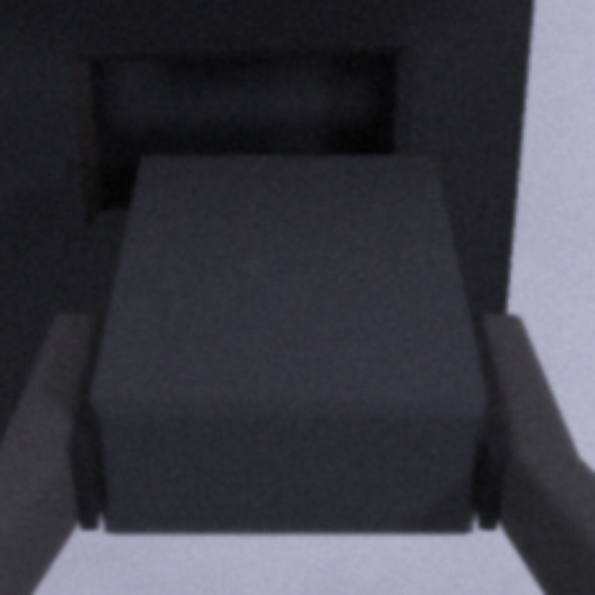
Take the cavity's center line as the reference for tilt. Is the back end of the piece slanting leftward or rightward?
It slants leftward.
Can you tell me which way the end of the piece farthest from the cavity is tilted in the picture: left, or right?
Left
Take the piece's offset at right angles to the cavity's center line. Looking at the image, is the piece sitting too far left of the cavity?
No
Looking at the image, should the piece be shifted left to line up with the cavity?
Yes
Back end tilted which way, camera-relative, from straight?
Away from the camera.
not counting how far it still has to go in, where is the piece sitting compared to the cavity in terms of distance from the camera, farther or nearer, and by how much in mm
farther, 3.9 mm
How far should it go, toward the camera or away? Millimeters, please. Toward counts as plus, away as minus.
+3.9 mm
